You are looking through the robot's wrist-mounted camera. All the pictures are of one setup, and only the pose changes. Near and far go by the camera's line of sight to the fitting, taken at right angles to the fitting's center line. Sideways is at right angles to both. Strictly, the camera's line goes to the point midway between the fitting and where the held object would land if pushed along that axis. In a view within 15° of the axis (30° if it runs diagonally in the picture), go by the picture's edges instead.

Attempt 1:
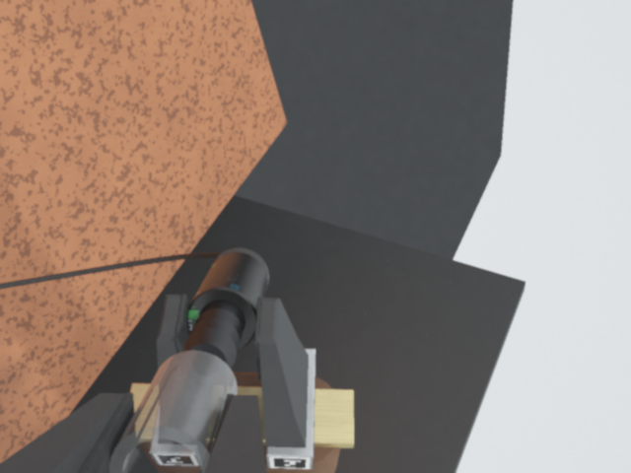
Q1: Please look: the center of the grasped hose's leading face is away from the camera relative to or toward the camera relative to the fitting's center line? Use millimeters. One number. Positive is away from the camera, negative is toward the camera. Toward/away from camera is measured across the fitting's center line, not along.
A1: 0.0

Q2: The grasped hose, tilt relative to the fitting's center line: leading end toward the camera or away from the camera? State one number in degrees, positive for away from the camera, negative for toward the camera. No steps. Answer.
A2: 0

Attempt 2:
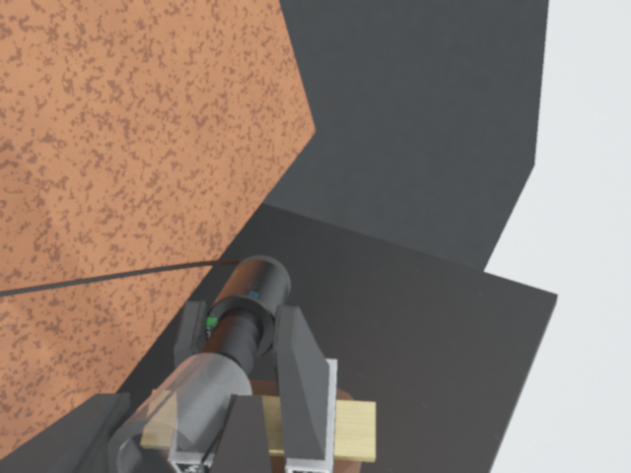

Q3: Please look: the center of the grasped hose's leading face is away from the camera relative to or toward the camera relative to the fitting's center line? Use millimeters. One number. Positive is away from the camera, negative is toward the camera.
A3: 0.0

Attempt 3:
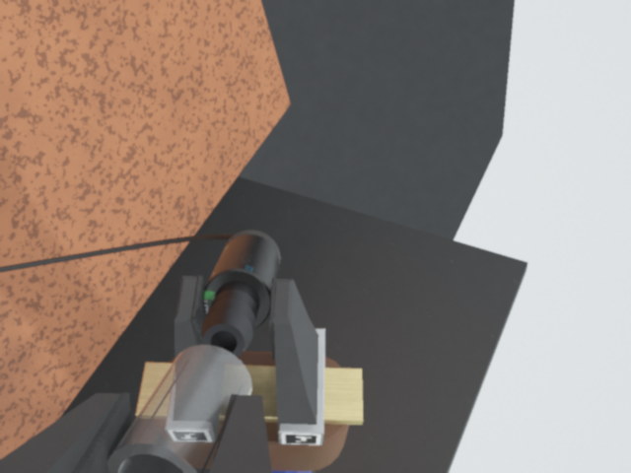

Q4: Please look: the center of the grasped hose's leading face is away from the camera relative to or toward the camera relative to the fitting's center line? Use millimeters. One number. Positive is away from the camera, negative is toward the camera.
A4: 0.2

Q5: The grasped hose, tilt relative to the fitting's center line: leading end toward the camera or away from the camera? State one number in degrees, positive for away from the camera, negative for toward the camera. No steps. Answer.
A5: -10

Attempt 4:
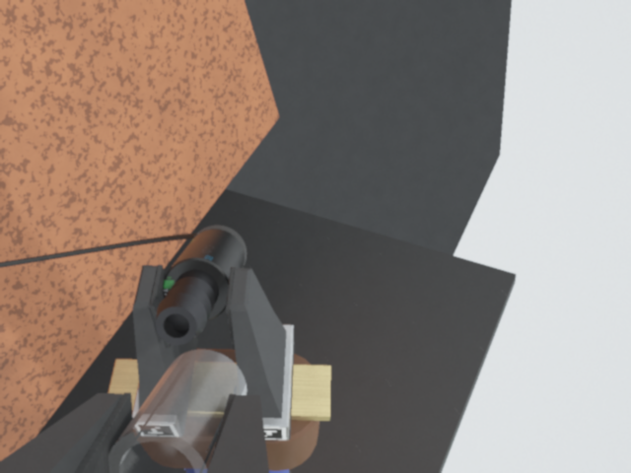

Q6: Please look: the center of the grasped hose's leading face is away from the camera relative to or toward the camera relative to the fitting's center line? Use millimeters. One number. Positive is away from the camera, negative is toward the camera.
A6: 0.4

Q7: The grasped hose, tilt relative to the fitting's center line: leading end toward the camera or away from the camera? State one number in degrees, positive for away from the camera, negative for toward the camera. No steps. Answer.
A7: -4

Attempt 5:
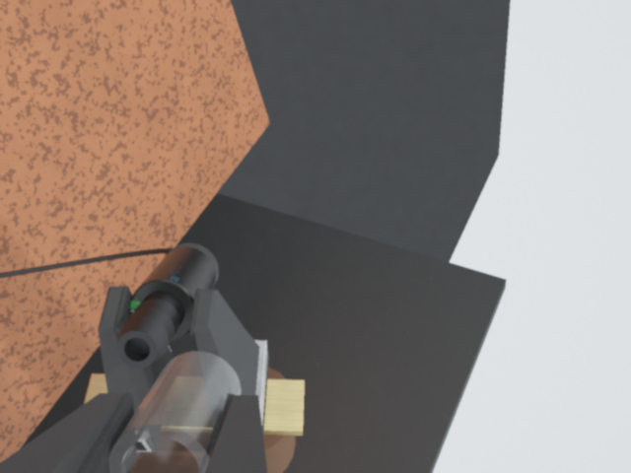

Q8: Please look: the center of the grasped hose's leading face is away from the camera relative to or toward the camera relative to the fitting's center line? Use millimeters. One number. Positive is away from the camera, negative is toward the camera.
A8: -10.8

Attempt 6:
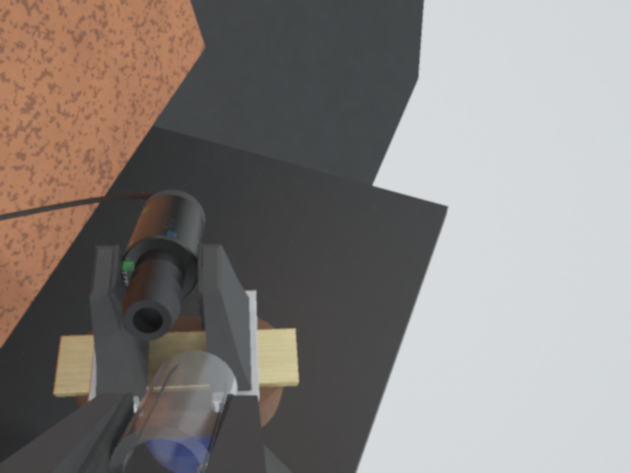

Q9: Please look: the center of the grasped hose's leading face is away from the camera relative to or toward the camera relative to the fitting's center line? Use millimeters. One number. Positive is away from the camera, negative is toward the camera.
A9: 11.4

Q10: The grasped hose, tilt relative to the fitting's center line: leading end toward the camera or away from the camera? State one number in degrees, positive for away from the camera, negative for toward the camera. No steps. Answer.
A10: 5

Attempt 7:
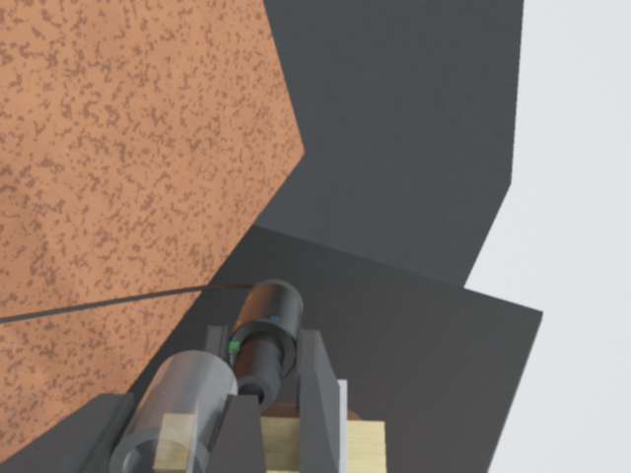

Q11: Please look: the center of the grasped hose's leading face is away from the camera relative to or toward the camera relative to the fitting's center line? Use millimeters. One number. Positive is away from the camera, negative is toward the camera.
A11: -4.1

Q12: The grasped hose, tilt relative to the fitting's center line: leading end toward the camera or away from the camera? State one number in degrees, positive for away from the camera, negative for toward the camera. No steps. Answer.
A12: -2

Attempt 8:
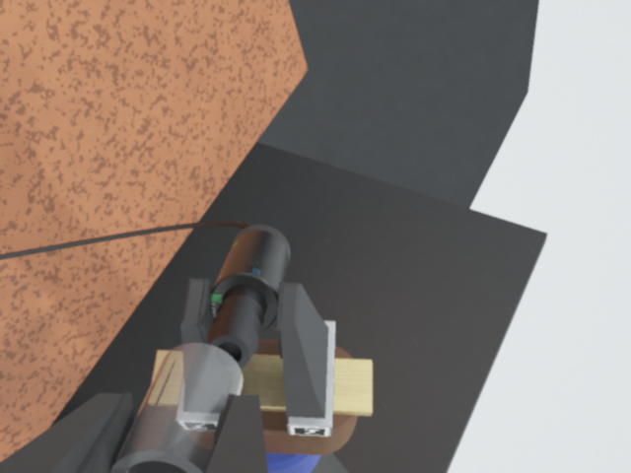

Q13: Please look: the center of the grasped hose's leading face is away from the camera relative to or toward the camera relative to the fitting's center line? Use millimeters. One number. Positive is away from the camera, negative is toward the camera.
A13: -3.2

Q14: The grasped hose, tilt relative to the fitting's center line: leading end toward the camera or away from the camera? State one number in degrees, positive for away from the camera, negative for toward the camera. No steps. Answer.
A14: -7
